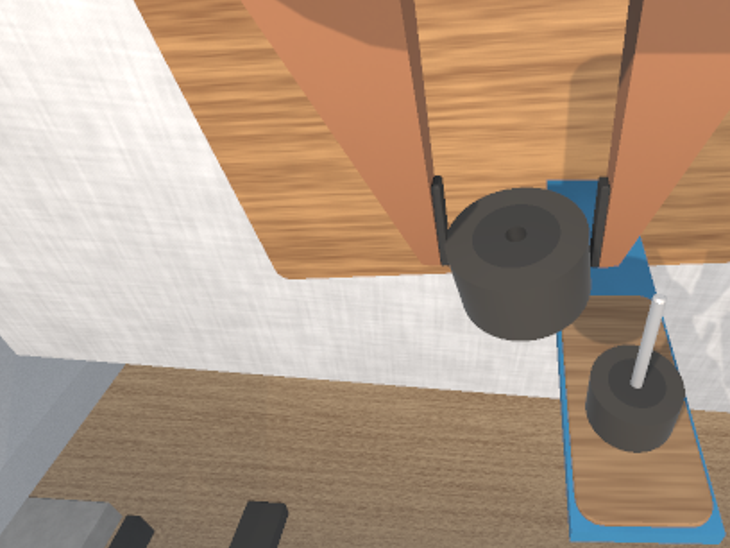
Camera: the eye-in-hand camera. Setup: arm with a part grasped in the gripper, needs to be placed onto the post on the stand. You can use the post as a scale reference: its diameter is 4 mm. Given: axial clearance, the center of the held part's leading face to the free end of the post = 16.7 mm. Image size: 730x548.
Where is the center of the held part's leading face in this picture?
(525, 287)

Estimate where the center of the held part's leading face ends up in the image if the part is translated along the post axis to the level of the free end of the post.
(525, 331)

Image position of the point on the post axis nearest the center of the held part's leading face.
(672, 253)

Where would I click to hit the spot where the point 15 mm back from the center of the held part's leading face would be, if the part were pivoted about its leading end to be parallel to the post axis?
(526, 241)

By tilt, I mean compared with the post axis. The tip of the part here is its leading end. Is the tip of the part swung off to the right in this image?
Yes.

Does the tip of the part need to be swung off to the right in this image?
No.

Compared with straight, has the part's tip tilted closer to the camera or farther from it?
Farther from the camera.

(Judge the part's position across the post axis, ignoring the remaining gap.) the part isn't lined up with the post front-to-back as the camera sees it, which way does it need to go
back, away from the camera
